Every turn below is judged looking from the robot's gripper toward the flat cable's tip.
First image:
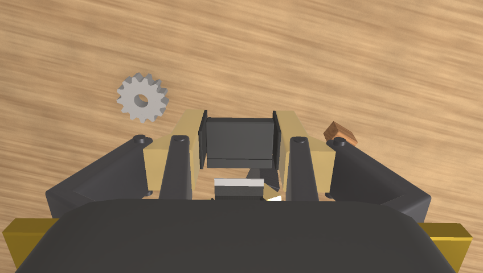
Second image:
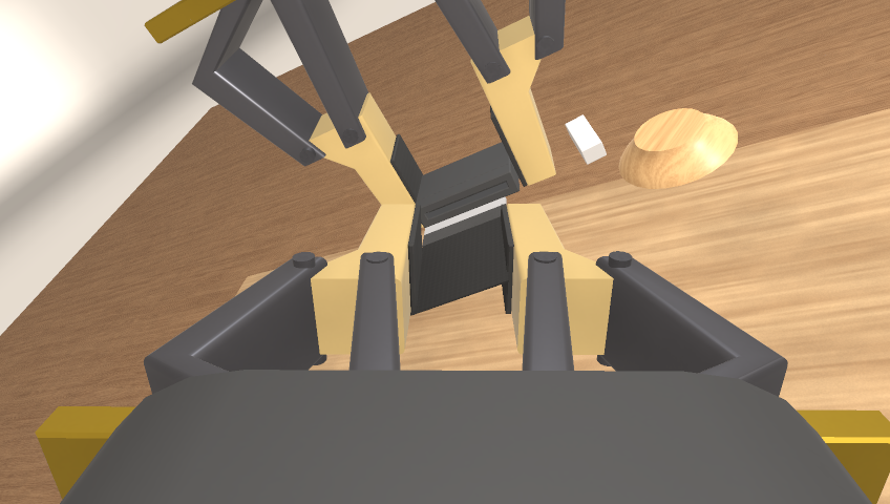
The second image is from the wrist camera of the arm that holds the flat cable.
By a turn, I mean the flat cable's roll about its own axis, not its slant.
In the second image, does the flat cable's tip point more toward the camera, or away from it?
away
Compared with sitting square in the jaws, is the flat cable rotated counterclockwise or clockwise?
counterclockwise
